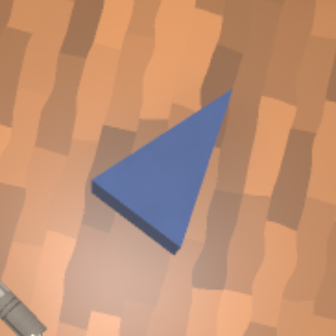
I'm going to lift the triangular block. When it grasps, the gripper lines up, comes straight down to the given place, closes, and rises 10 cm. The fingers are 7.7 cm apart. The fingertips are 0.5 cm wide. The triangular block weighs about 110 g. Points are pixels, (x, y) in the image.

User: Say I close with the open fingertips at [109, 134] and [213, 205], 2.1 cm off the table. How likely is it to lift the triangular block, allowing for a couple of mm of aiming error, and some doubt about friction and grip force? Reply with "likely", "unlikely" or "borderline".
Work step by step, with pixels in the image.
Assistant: Way in: clear.
The fingers overlap it by 2.0 cm from their tips.
Width at the pads: 4.2 cm
Once gripped, the pads press on it about 20° from head-on.
Weight: about 110 g
Center of mass: [165, 178], 0.3 cm horizontally from the middle of where it's gripped
The pads can hold that.
Answer: likely
